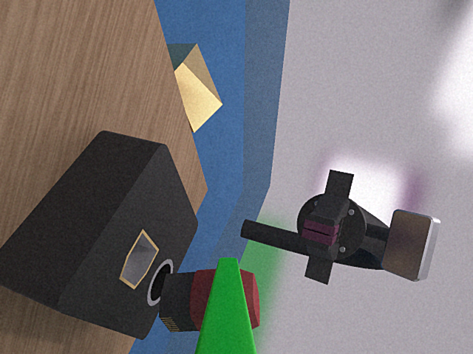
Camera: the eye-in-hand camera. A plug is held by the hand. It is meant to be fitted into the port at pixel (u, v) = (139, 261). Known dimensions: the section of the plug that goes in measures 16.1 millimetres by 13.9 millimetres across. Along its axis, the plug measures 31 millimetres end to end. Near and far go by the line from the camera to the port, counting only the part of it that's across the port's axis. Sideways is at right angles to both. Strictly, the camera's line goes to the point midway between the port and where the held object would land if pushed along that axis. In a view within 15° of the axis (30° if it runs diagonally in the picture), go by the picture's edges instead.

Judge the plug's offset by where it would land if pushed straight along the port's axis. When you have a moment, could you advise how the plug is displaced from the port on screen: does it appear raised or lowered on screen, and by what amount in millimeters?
Lowered, 9.6 mm

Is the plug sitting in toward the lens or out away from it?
out

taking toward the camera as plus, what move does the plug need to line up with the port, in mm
+8.3 mm

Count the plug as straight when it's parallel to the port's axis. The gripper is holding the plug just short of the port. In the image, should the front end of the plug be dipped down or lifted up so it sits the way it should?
up

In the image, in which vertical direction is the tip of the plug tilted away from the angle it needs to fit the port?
Down

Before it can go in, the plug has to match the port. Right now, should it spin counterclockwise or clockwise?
counterclockwise

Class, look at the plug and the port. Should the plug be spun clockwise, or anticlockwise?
anticlockwise

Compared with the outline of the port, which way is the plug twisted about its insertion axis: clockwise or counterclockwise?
It's twisted clockwise.
